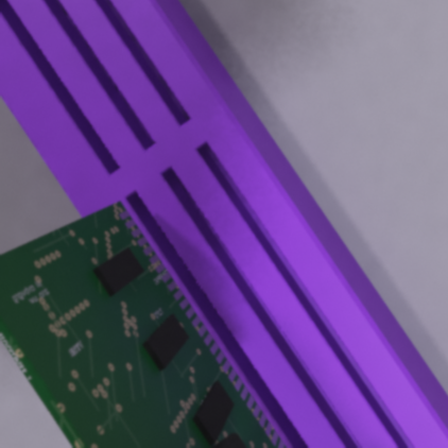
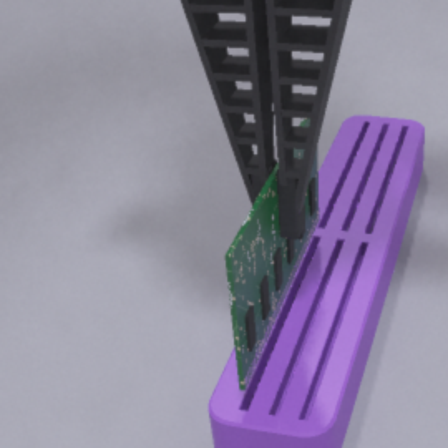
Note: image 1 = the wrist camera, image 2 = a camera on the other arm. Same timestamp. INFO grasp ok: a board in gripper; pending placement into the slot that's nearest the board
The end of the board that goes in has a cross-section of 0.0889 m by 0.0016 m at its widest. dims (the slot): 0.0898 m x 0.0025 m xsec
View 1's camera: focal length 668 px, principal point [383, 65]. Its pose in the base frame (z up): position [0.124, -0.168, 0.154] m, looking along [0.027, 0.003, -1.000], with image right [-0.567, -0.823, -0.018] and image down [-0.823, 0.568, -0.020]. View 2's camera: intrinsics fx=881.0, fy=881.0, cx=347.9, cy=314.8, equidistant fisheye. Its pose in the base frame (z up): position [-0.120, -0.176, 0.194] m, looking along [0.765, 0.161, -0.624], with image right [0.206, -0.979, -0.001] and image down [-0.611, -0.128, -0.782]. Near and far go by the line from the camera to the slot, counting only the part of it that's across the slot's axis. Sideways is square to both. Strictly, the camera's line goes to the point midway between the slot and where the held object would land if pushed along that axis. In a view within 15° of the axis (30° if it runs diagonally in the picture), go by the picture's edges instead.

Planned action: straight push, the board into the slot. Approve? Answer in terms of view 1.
Yes. It's lined up and straight, so slide it straight in.
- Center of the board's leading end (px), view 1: [248, 397]
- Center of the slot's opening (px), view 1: [255, 381]
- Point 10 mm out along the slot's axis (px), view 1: [244, 405]
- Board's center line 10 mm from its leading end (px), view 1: [235, 424]
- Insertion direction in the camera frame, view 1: [0.02, 0.02, 1.00]
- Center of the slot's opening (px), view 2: [284, 312]
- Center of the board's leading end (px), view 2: [283, 295]
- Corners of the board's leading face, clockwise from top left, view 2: [313, 223], [317, 223], [247, 386], [241, 385]
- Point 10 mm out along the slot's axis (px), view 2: [283, 287]
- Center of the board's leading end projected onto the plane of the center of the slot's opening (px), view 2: [284, 312]
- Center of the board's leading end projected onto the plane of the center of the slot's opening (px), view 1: [255, 380]
